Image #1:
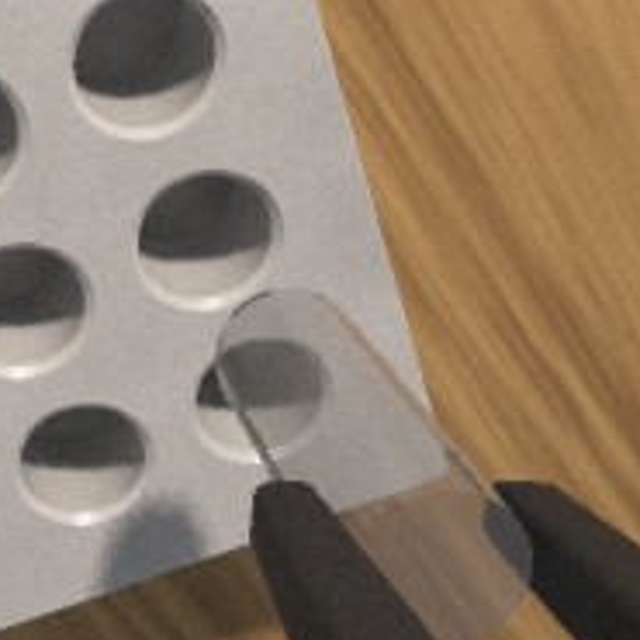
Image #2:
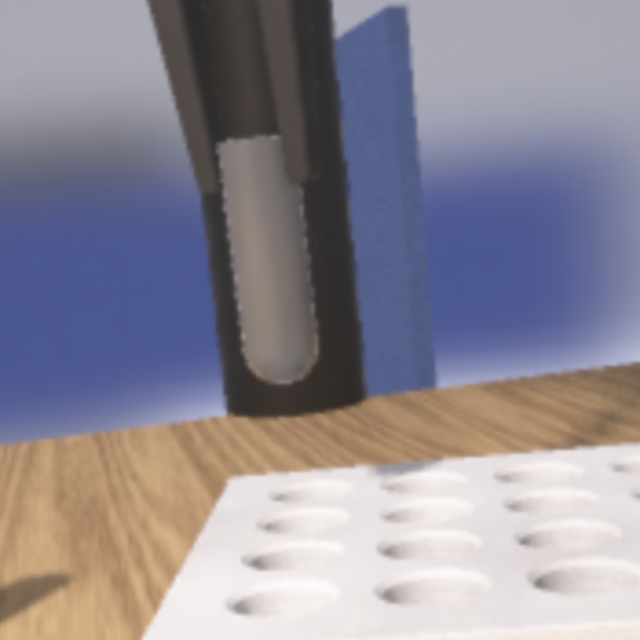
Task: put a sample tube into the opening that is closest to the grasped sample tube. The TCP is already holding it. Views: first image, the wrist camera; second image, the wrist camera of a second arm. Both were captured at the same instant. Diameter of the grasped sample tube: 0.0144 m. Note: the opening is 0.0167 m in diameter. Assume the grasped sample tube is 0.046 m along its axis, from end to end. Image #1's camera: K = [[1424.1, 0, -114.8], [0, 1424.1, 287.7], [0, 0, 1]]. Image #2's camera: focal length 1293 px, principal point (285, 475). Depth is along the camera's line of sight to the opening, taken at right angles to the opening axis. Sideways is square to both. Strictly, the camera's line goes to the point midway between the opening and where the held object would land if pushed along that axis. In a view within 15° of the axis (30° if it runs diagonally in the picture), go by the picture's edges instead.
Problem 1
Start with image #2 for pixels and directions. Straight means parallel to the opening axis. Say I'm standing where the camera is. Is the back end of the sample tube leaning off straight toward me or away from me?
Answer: Toward
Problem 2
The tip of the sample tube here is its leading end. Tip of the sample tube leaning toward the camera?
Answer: No
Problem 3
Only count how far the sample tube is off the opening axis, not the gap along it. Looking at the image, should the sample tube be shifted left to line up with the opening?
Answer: No
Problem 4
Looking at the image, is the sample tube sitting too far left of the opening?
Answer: Yes
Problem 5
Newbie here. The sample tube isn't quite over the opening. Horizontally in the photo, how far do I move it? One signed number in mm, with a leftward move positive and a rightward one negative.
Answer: -0.6 mm
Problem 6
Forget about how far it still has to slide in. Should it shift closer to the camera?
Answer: No
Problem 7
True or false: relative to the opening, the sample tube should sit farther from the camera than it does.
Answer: True
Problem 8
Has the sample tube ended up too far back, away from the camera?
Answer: No
